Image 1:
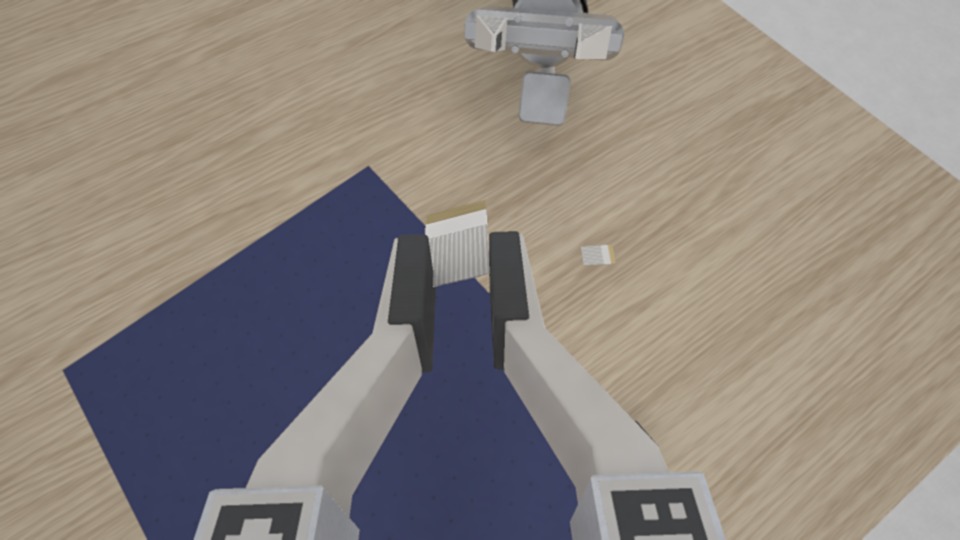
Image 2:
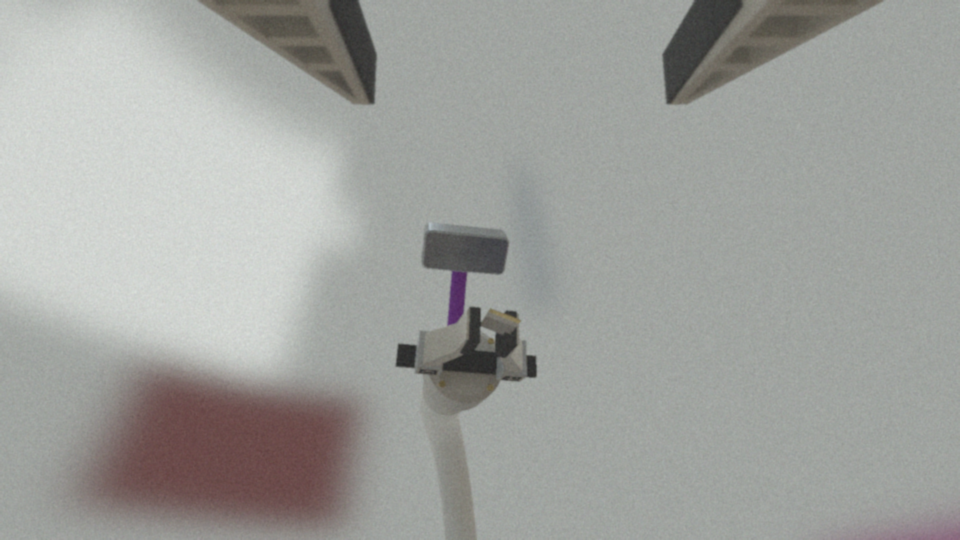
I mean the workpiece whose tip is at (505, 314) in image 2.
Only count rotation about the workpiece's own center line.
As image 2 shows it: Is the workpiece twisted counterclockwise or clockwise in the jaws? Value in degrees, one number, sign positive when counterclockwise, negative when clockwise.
-16.5
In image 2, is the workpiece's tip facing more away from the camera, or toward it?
toward
